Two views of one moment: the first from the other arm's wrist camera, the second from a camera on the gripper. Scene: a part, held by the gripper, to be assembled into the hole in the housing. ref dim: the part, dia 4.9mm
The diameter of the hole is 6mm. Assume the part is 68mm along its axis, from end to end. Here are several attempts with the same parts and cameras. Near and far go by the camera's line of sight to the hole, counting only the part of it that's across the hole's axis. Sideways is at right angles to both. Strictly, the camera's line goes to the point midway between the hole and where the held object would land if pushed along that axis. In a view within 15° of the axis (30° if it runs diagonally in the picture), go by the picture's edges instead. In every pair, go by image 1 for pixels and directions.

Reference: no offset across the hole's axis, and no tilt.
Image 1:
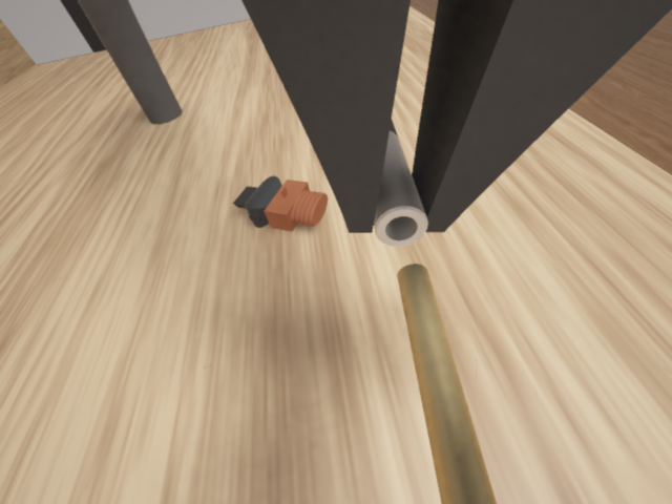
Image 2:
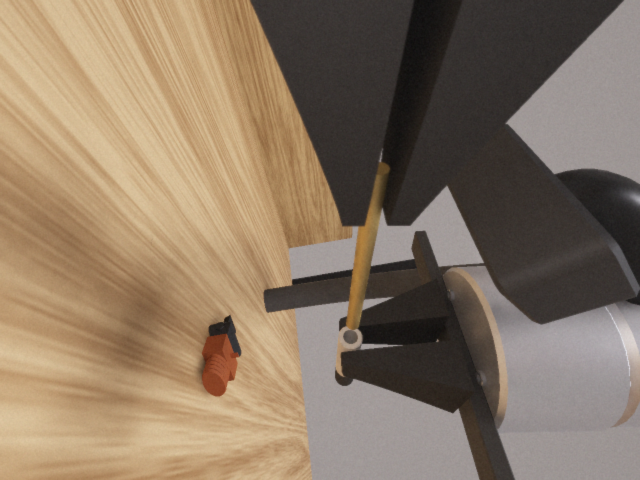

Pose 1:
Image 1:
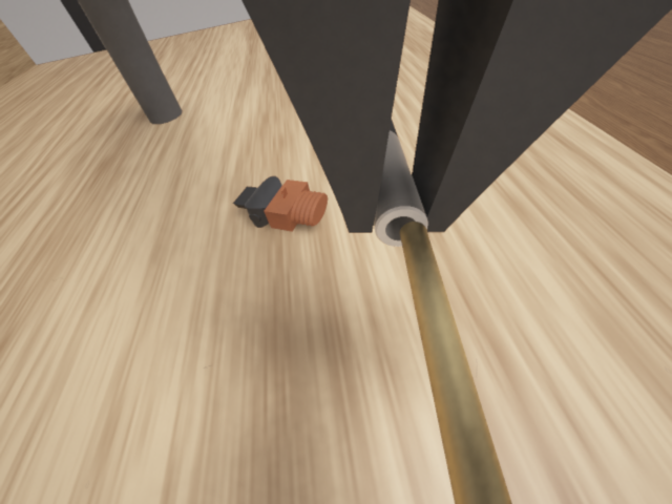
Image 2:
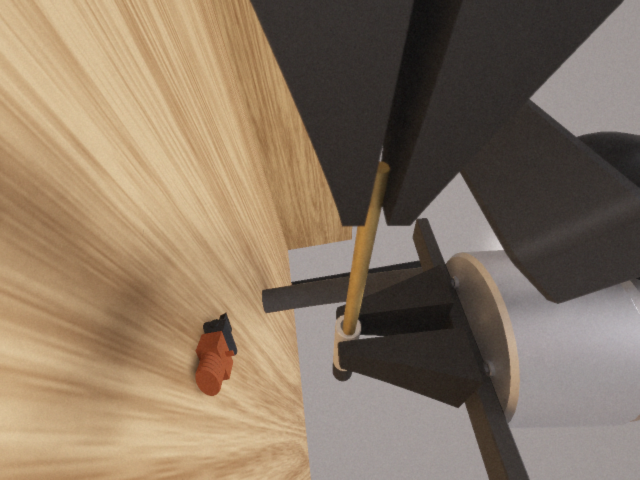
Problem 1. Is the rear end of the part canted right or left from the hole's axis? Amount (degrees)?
1 deg left

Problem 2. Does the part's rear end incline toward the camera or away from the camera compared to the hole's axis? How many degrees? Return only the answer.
2 deg toward
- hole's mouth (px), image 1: [401, 228]
